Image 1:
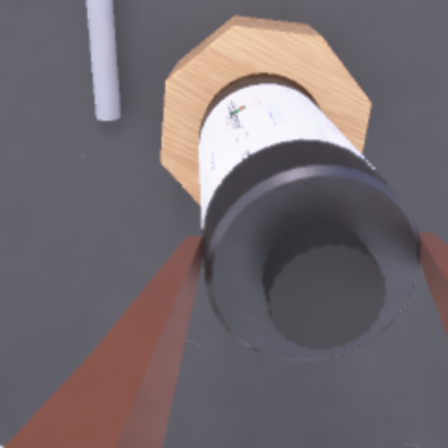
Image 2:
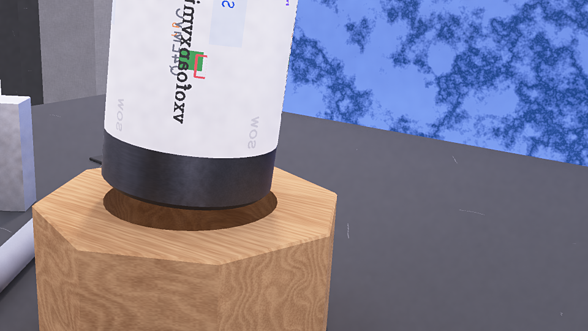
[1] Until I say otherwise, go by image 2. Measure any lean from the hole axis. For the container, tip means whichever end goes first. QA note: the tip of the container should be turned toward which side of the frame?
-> Right
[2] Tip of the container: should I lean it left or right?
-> Right.
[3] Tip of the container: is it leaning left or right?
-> Left.
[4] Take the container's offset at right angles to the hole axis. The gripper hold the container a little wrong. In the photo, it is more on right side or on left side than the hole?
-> Left side
